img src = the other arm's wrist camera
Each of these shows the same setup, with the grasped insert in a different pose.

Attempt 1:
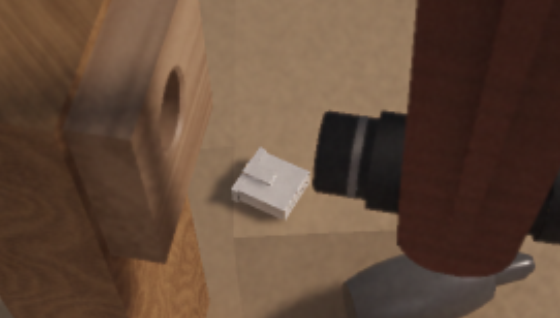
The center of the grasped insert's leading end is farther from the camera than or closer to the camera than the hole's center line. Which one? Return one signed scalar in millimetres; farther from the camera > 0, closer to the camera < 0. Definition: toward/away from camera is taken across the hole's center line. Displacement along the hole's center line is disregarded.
-6.2
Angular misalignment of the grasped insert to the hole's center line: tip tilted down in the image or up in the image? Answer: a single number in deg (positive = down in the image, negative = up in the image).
0
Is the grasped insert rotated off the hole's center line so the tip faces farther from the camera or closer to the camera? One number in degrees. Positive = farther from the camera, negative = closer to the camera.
0
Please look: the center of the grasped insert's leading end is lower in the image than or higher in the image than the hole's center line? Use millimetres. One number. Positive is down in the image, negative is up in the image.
2.6
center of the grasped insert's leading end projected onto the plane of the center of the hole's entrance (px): (160, 127)

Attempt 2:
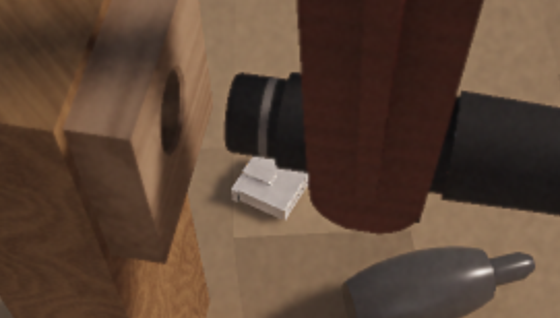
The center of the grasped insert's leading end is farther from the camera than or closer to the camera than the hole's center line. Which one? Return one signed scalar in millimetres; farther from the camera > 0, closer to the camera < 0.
-2.5
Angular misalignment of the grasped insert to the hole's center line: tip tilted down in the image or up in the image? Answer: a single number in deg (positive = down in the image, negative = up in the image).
0
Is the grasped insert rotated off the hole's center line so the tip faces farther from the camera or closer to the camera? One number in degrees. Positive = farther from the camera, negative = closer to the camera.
0
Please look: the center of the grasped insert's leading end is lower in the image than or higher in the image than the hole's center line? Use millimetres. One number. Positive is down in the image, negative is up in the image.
-1.2
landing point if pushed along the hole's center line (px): (169, 103)

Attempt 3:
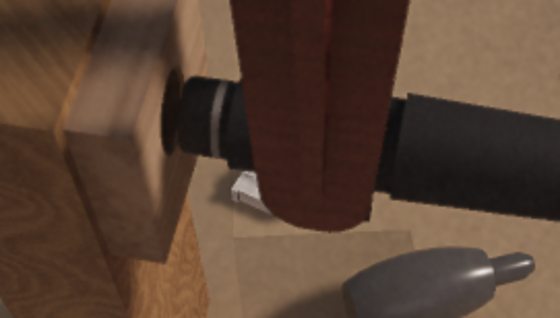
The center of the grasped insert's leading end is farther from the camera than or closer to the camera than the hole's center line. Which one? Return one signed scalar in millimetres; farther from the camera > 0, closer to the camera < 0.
0.2
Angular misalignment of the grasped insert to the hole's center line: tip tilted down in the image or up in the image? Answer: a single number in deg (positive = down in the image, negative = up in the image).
0
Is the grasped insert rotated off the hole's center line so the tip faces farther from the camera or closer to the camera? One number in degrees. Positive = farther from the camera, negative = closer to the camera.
0
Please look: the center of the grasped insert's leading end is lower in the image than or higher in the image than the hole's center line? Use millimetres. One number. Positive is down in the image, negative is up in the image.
0.1
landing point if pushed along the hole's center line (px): (173, 112)

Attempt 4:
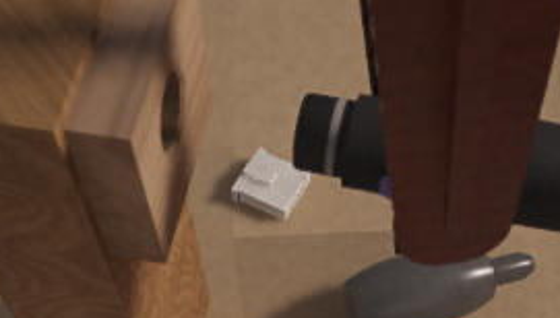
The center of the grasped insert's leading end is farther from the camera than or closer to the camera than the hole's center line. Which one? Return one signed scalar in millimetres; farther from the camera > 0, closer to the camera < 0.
1.6
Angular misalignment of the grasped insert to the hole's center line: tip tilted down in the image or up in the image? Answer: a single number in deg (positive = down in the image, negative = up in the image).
-2
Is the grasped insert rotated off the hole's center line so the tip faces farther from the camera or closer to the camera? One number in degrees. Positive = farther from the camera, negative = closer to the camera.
2
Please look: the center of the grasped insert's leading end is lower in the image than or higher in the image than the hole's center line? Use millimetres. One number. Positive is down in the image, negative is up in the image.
0.0
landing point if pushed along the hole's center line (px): (175, 112)

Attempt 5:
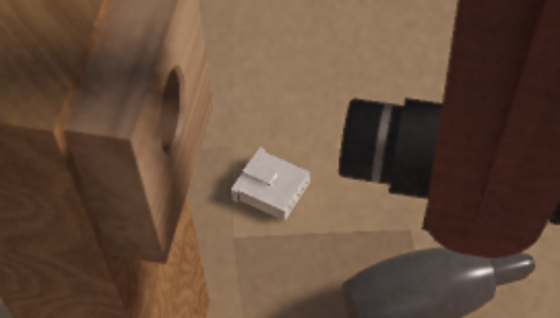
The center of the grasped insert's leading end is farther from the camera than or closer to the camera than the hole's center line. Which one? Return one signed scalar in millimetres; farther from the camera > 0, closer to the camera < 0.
0.0
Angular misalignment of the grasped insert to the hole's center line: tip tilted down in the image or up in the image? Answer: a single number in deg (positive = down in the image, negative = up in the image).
0
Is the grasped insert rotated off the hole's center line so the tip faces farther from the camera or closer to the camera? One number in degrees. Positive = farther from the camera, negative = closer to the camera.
0
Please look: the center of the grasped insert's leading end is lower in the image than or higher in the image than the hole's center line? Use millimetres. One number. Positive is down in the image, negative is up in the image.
0.0
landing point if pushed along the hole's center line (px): (173, 111)

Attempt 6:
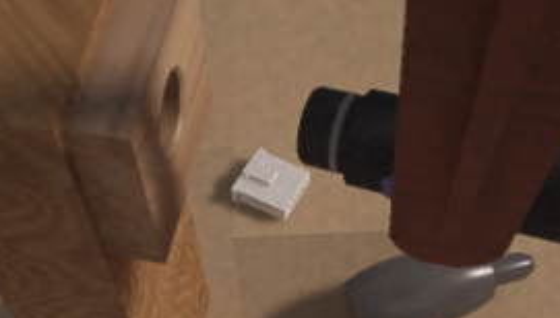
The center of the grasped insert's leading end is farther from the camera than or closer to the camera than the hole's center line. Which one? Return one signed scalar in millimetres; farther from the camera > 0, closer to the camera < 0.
-1.8
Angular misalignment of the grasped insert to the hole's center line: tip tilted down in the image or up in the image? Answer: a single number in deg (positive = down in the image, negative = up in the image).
-4
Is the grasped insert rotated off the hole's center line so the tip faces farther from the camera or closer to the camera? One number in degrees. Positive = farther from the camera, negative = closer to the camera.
12
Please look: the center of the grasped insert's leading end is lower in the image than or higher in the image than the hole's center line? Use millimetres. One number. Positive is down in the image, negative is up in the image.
-1.0
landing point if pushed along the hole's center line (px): (170, 104)

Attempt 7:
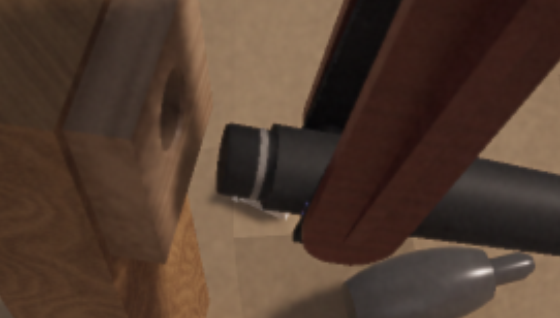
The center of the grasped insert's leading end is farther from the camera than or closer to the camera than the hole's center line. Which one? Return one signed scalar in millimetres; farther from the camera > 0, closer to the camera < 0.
8.8
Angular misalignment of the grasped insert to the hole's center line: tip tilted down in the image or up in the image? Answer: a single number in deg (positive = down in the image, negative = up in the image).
-1
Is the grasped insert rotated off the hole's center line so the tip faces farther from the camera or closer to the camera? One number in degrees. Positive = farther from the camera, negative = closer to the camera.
-19
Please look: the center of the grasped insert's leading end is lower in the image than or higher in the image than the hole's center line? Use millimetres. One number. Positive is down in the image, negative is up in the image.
6.3
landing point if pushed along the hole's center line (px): (182, 152)

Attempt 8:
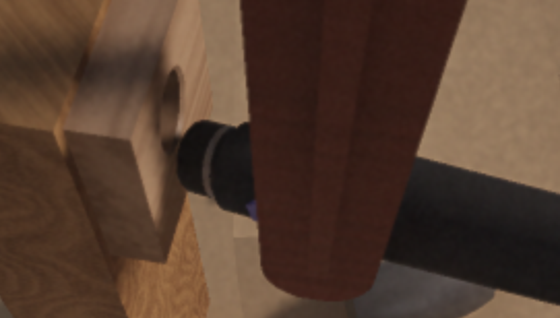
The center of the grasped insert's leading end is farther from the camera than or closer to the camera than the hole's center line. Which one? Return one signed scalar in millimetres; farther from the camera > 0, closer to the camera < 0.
5.1
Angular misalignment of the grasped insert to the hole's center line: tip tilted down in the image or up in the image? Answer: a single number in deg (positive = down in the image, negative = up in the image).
-4
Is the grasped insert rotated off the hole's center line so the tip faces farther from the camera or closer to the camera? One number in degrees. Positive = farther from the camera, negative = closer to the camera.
19
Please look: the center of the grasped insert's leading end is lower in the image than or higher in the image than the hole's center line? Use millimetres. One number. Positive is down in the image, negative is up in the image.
6.4
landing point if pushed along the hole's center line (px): (176, 152)
